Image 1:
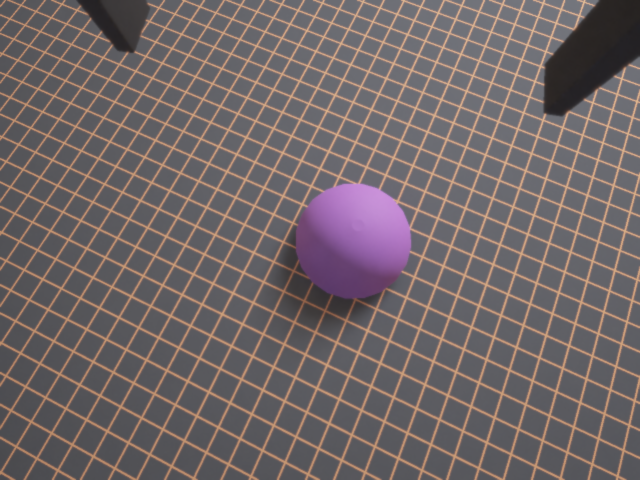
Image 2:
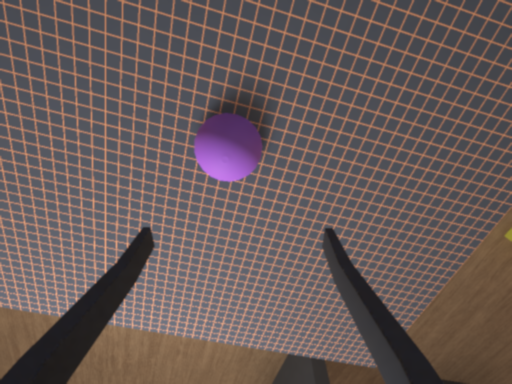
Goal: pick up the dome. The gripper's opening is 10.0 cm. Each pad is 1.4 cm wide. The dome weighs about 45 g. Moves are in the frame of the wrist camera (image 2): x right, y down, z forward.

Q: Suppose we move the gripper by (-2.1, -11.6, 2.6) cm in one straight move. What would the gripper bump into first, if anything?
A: Nothing

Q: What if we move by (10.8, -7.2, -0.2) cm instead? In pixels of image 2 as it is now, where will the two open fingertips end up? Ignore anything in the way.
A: (338, 114) and (510, 115)

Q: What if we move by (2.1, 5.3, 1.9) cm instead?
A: (196, 313) and (348, 313)

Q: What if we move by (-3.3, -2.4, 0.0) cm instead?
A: (97, 195) and (267, 196)

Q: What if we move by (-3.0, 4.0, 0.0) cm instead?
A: (102, 304) and (273, 305)
